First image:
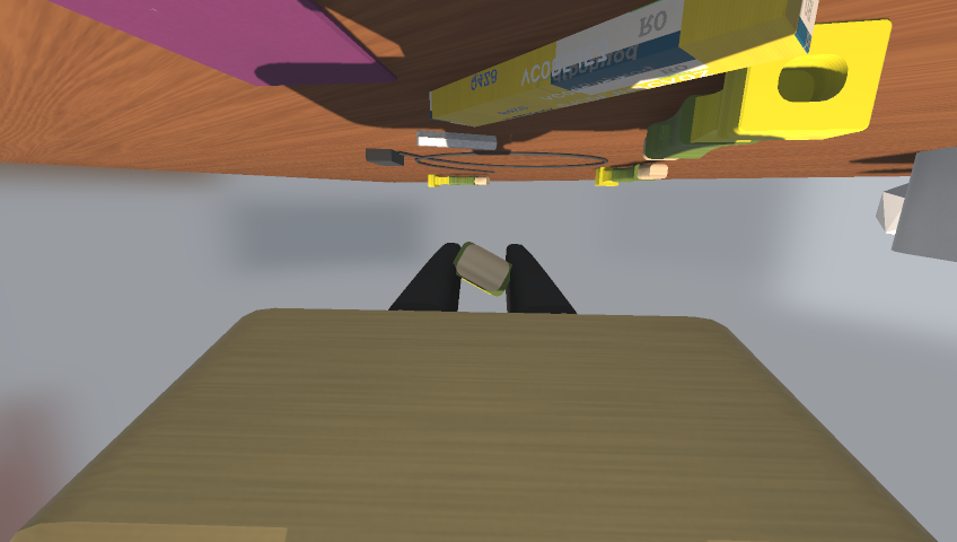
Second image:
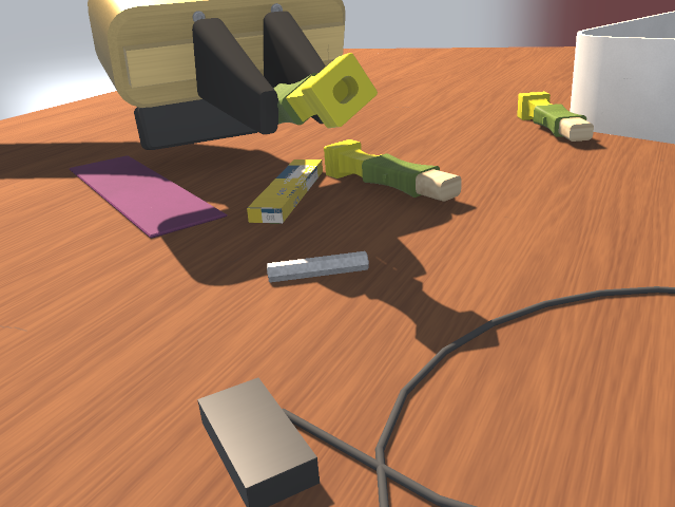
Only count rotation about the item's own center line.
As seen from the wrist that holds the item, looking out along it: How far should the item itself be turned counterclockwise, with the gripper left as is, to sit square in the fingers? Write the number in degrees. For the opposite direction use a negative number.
27.9

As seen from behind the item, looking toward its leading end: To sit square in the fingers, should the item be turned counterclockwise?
Yes

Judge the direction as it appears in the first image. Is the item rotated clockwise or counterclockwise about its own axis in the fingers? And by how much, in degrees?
27.9° clockwise
